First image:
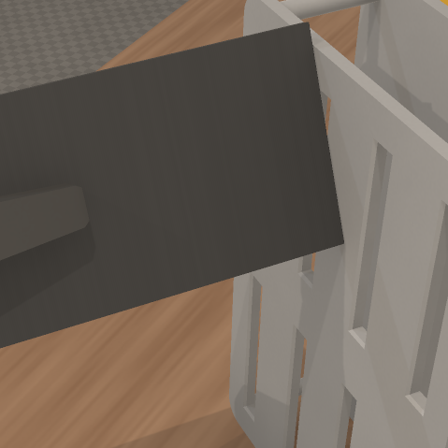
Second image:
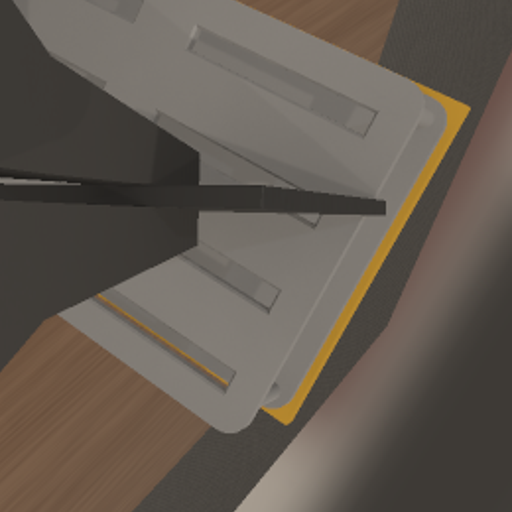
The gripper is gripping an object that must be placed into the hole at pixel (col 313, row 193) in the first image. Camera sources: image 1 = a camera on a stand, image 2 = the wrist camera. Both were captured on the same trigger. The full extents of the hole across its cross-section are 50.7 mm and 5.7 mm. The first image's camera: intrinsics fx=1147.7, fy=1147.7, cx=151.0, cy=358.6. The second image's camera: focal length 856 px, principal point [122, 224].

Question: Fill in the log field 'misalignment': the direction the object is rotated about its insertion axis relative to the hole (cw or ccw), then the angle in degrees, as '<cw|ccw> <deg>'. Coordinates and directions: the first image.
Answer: ccw 27.3
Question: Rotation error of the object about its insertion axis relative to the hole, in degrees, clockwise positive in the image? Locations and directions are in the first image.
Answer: -27.3
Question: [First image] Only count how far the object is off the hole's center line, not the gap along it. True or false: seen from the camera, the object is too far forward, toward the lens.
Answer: True
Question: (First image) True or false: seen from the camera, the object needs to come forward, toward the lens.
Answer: False
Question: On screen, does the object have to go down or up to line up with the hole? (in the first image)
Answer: Down
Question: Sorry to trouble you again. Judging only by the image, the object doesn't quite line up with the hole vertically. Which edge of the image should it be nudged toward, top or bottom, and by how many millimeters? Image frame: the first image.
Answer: Bottom, 12 mm
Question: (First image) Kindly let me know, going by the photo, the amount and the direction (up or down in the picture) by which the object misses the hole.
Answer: Up, 12 mm
